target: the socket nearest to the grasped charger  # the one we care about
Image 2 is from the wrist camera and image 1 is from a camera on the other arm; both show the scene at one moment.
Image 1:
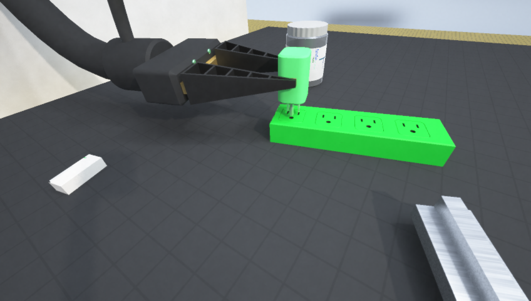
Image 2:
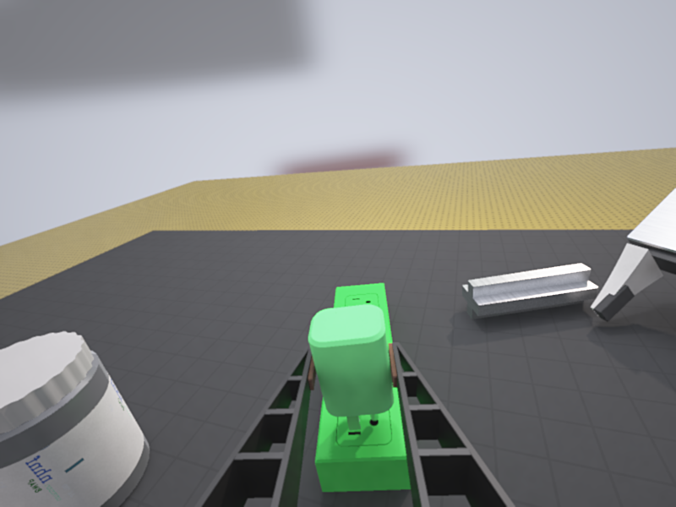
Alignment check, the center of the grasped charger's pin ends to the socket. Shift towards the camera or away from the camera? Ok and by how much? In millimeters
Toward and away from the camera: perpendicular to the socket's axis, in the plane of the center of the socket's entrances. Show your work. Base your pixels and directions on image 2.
Image 2: lower end at x=364, y=418, socket at x=363, y=422
Image 1: lower end at x=292, y=112, socket at x=292, y=115
Let g be the gap along the axis, d the offset away from image 2's camera, and s the offset to the right in image 2
s ≈ 0.7 mm
In image 2 it looks 2.0 mm out along the axis: 0.62 g + 0.79 d = 2.0
In image 1 it looks 2.7 mm out along the axis: 0.87 g - 0.03 d - 0.5 s = 2.7
Solving: g = 3.5 mm, d = -0.2 mm
Answer: 0.2 mm away
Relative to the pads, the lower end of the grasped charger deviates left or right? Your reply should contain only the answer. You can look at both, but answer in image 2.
right
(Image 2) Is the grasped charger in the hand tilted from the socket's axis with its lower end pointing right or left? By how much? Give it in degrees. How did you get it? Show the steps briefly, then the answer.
Lower end at x=364, y=418
50 mm back along its center line: x=351, y=348
If it were straight, that would be at x=354, y=348
The difference has a component of 2.9 px left
At about 2.03 px/mm, that's 2.9 / 2.03 = 1.4 mm
Its top leans asin(1.4 / 50) = 2° that way, so its lower end points right
Answer: 2° right
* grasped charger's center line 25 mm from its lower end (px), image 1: x=293, y=91
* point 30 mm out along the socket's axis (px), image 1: x=293, y=90
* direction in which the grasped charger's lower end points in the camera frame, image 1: [0.03, 0.79, 0.61]
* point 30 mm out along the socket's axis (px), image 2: x=357, y=383
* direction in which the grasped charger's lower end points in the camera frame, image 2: [0.16, 0.90, 0.42]
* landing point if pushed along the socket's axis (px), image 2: x=364, y=422
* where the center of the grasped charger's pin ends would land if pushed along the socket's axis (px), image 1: x=292, y=115
